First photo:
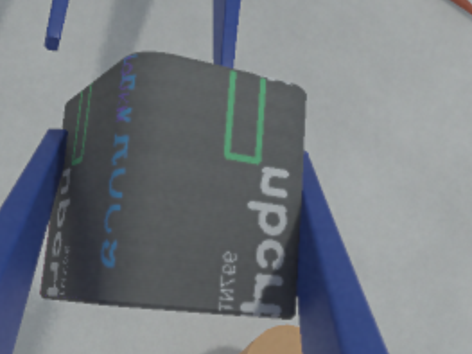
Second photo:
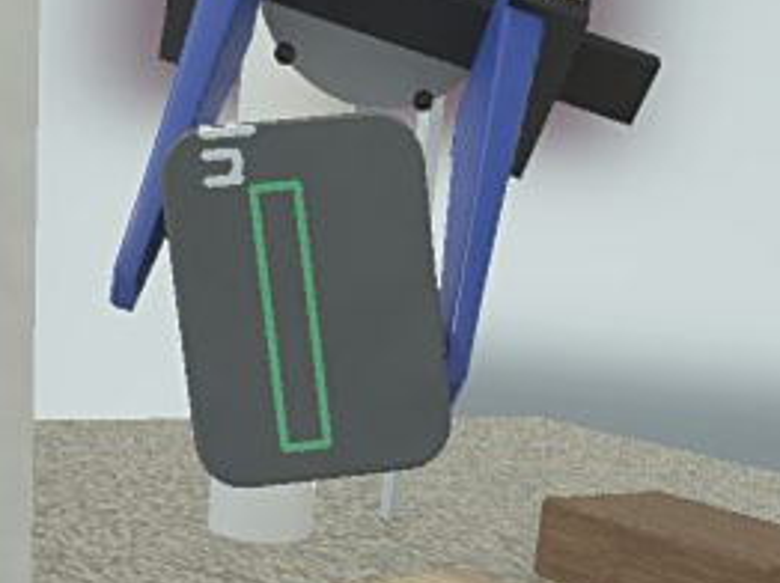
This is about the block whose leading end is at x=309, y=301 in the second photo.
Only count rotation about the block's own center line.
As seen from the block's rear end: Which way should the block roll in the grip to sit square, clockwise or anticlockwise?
Anticlockwise

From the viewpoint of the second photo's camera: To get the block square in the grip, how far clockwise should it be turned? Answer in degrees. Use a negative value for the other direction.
23

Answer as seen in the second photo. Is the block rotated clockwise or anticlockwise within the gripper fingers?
Anticlockwise

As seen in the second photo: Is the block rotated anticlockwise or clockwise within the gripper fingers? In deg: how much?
Anticlockwise, 23 degrees
